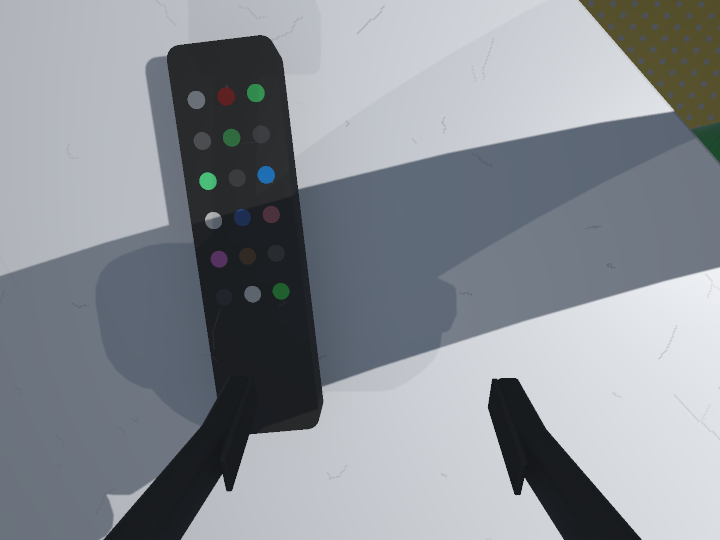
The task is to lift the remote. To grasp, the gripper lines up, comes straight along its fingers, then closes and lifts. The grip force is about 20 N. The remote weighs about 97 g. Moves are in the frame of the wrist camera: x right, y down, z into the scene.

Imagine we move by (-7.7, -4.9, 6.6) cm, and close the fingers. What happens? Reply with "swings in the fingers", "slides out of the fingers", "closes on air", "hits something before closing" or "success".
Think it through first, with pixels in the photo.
Open fingertips: (114, 239) and (269, 239)
Their height above the table: 0.8 cm
Way in: a finger hits the remote at (272, 262).
Answer: hits something before closing
